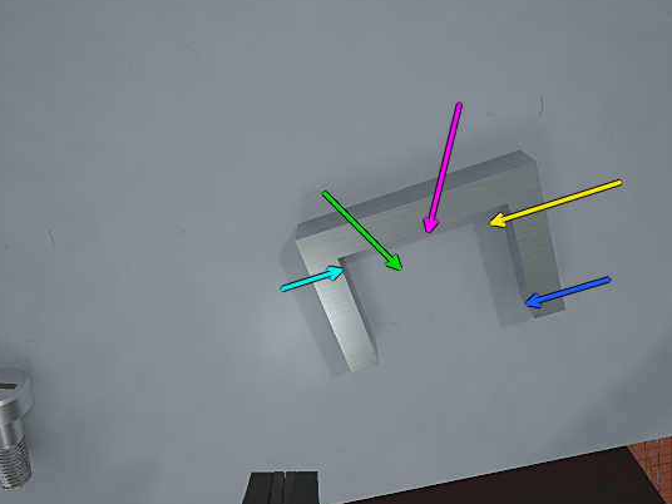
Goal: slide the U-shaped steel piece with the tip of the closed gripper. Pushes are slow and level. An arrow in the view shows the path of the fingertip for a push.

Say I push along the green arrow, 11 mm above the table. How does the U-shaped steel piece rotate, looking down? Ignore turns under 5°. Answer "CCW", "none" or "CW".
CCW
